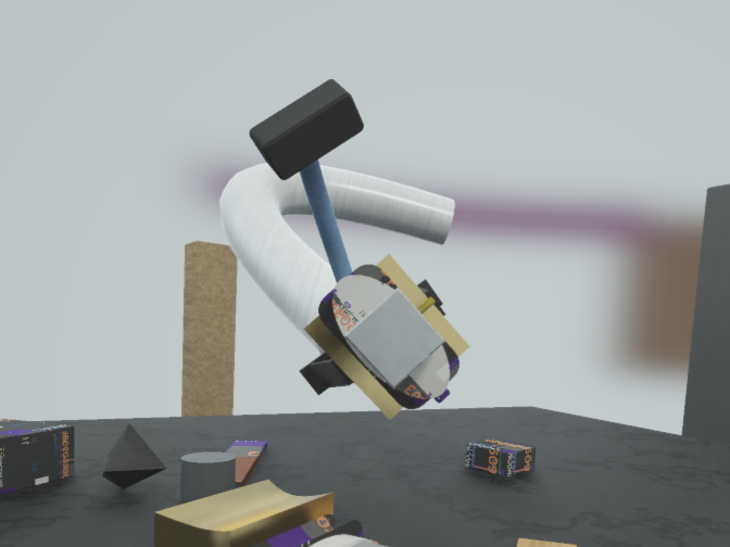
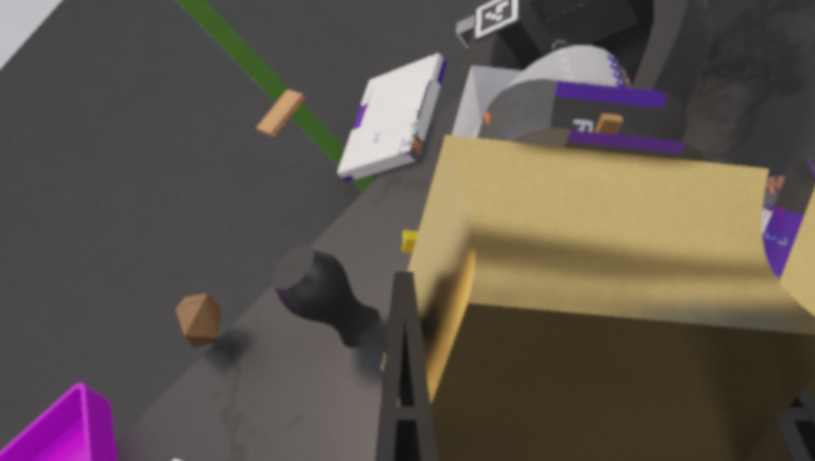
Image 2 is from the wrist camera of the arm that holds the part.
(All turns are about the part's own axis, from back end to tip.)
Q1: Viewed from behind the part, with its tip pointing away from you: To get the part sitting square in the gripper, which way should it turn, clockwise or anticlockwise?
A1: anticlockwise

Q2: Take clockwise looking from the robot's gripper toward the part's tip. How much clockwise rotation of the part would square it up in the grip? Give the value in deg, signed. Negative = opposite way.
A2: -5.7

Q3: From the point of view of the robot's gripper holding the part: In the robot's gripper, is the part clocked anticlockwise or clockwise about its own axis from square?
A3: clockwise
